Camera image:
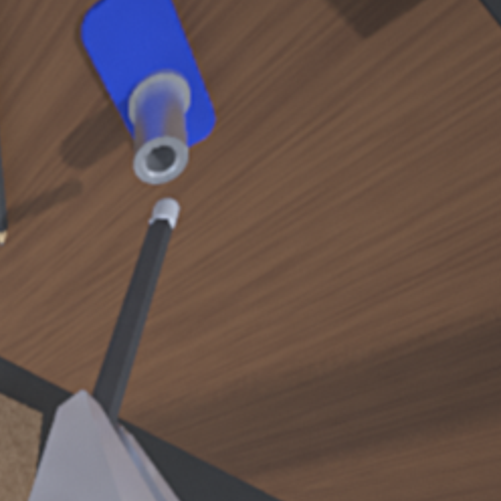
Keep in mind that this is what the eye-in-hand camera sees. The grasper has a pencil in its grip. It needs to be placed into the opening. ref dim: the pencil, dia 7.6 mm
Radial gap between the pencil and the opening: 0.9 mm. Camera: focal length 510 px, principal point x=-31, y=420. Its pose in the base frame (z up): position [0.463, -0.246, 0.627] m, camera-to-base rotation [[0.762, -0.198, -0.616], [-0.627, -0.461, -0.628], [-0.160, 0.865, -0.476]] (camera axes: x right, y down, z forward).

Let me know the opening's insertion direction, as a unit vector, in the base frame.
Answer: [0.00, 0.00, -1.00]

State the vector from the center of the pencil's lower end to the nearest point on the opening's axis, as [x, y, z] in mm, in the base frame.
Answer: [2.9, 12.3, 0.0]

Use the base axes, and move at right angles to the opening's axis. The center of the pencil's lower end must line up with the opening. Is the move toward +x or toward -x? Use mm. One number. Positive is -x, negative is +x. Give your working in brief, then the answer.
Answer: Move to the right ≈ -1.5 mm, along [0.94, -0.34, 0.00]
Move away from the viewer ≈ -12.5 mm, along [-0.34, -0.94, 0.00]
x: -1.5 × 0.94 + -12.5 × -0.34 = 2.8 mm
Answer: -2.8

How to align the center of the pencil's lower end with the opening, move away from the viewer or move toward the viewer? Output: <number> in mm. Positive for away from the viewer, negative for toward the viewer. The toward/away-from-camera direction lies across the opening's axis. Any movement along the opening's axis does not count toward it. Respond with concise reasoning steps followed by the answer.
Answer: Leading end at x=166, y=207, opening at x=160, y=161
Gap along the axis ≈ 7.2 mm
Pushed straight in, it lands at x=166, y=193
Its miss has a component of 33.4 px away from the viewer
Scale that way ≈ 2.67 px/mm
Offset = 33.4 / 2.67 = 12.5 mm
Answer: -12.5

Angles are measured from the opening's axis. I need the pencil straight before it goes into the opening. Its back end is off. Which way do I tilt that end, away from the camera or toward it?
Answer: Away from the camera.

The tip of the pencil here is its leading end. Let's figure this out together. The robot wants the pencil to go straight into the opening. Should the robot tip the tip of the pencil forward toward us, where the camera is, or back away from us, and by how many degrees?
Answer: Forward toward us, 8 degrees.

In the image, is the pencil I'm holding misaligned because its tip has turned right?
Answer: Yes

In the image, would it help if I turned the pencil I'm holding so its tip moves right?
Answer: No
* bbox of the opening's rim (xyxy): [145, 147, 176, 174]
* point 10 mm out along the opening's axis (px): x=161, y=181
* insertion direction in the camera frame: [0.16, -0.87, 0.48]
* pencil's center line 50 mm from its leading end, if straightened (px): x=171, y=324
